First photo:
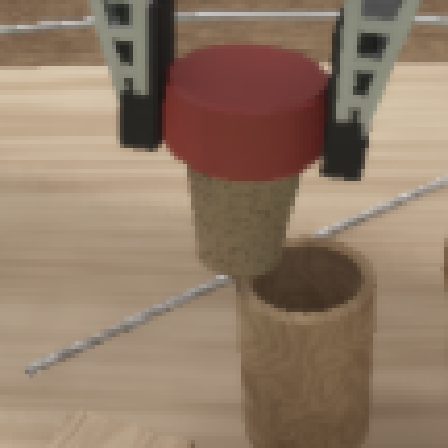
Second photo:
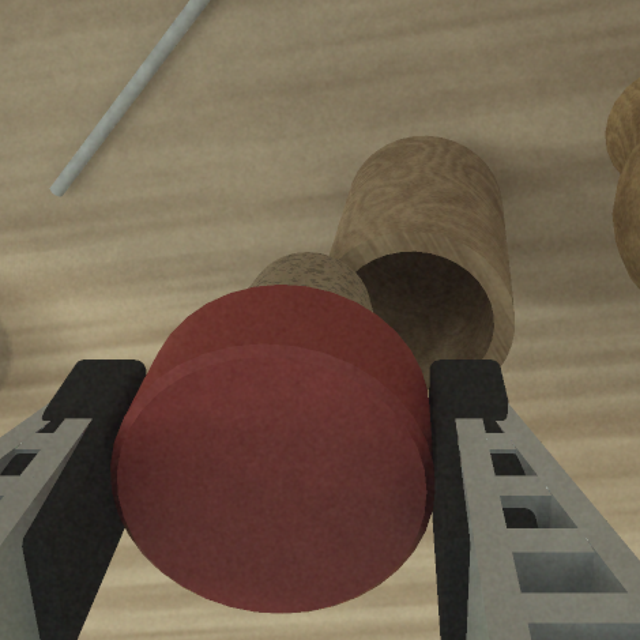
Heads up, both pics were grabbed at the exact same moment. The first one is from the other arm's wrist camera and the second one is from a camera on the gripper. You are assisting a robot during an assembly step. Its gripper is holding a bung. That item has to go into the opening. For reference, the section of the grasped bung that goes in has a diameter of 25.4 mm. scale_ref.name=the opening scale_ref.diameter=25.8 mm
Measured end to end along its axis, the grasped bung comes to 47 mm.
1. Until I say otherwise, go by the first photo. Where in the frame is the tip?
(239, 254)
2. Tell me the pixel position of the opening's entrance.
(306, 277)
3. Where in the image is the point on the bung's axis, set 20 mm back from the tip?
(243, 180)
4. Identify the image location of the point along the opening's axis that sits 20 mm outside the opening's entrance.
(305, 206)
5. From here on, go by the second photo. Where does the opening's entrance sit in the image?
(413, 324)
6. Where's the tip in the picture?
(309, 308)
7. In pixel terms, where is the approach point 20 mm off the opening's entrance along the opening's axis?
(406, 395)
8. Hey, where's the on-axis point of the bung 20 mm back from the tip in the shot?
(296, 371)
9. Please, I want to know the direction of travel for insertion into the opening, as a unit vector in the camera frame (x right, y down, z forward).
[0.07, -0.43, 0.90]
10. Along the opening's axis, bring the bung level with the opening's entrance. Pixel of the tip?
(311, 301)
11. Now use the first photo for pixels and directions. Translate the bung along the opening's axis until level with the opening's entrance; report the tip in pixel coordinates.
(239, 262)
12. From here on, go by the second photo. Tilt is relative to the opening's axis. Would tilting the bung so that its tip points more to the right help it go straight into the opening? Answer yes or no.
yes
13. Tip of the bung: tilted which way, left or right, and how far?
3° to the left
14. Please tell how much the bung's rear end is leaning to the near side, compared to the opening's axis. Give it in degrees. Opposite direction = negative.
+4
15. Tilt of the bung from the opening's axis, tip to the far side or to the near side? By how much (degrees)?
4° to the far side
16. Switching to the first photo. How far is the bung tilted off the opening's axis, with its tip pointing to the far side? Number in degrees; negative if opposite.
-3
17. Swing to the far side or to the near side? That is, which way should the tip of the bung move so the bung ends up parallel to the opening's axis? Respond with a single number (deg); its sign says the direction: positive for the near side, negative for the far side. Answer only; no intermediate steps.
-3
